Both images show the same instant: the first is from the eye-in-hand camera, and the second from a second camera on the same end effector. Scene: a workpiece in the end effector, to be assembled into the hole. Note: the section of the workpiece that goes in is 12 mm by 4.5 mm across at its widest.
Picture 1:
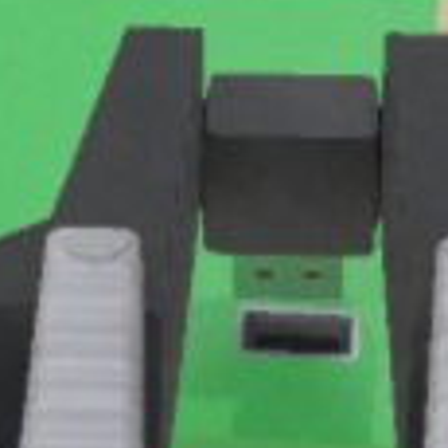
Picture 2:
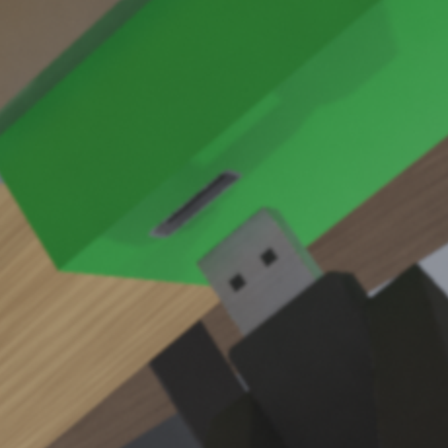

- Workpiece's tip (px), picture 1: (288, 282)
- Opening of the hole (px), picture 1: (297, 333)
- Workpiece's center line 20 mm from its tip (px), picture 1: (290, 183)
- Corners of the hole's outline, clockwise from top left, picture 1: (243, 310), (353, 316), (352, 356), (240, 350)
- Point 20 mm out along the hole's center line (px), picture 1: (300, 239)
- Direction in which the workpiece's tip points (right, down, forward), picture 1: [-0.03, 0.64, 0.77]
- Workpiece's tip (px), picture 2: (235, 234)
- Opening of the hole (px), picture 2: (195, 204)
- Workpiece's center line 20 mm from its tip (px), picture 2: (323, 364)
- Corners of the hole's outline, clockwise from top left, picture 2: (151, 232), (224, 171), (239, 176), (168, 235)
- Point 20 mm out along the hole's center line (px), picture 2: (281, 332)
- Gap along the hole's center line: 5.6 mm
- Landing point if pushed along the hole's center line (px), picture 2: (212, 200)
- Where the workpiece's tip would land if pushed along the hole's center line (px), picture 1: (287, 307)
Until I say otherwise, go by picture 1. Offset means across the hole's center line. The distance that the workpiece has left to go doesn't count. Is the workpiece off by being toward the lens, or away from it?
Away from the lens, 3.1 mm.
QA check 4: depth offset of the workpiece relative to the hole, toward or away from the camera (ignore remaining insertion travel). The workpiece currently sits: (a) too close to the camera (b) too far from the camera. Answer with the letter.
b
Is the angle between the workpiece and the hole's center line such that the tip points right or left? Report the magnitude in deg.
0°
